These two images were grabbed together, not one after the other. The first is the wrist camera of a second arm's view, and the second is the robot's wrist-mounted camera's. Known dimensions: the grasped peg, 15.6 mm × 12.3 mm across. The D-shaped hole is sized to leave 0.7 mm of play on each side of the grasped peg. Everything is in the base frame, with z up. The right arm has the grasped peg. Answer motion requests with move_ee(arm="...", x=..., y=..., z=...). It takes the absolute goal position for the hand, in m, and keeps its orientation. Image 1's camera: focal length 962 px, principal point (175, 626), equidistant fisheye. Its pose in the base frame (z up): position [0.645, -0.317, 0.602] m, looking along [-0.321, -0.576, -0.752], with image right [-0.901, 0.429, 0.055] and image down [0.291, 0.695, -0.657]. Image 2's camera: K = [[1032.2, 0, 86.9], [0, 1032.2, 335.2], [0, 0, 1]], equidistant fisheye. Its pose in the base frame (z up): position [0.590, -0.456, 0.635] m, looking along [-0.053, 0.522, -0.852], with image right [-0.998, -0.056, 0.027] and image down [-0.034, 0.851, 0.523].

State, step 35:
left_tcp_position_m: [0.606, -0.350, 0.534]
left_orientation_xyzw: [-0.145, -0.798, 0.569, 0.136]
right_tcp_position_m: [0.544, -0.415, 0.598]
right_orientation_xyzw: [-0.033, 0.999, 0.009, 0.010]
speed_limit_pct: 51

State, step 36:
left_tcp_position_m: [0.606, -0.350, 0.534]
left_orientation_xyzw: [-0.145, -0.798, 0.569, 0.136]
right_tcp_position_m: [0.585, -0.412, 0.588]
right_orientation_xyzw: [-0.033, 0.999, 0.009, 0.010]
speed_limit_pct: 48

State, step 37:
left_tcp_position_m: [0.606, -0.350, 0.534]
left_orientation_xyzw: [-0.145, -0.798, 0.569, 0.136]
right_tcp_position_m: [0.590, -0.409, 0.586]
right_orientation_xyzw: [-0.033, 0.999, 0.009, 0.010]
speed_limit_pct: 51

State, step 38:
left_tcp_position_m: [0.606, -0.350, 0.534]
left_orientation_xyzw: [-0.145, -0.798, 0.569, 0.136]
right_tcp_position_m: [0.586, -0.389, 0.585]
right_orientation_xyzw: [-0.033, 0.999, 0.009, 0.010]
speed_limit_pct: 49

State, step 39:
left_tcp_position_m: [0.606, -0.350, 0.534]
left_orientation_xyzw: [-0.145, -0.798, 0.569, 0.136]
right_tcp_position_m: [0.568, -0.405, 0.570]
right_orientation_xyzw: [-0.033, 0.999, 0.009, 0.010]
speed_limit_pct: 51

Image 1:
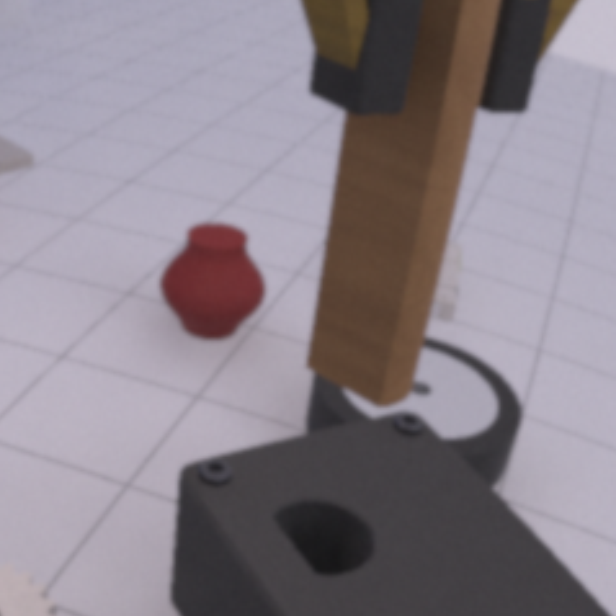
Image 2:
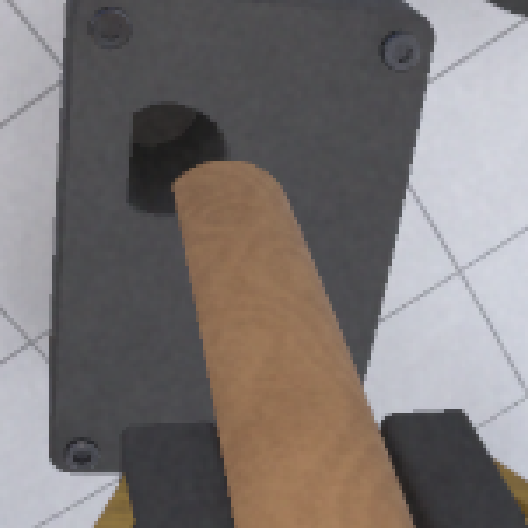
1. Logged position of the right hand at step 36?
[0.585, -0.412, 0.588]

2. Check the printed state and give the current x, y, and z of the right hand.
[0.568, -0.405, 0.570]

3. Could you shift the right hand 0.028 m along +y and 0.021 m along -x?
move_ee(arm="right", x=0.547, y=-0.377, z=0.570)

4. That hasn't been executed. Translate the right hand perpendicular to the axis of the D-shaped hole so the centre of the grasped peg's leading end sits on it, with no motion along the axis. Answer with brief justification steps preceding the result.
Now at [0.568, -0.405, 0.570]
Move by [0.004, 0.004, 0.000]
x: 0.568 + 0.004 = 0.572
y: -0.405 + 0.004 = -0.401
z: 0.570 + 0.000 = 0.570
Answer: move_ee(arm="right", x=0.572, y=-0.401, z=0.570)

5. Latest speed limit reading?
51%
